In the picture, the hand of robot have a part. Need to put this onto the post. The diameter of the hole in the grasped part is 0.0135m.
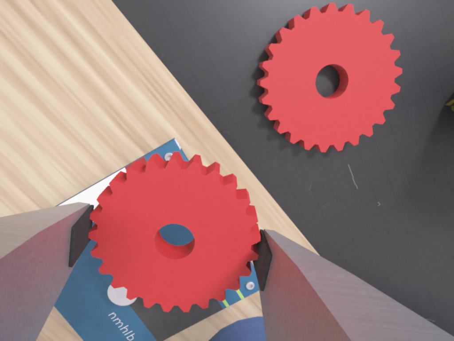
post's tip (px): (122, 292)
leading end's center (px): (178, 229)
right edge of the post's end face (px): (137, 296)
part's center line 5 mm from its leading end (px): (176, 235)
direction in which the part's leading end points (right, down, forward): [-0.01, -0.31, 0.95]

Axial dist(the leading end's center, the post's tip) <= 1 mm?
no
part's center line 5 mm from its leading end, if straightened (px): (177, 235)
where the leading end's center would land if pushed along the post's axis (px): (180, 216)

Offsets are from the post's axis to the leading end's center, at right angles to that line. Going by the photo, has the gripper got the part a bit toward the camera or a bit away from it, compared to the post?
A bit toward the camera, 39.2 mm.

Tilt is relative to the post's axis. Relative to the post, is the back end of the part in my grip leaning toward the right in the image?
No

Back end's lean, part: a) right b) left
b

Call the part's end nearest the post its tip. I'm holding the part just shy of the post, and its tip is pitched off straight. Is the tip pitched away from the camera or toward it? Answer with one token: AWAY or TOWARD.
TOWARD

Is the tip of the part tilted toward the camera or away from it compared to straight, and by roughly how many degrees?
Toward the camera, 3°
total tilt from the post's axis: 4 degrees
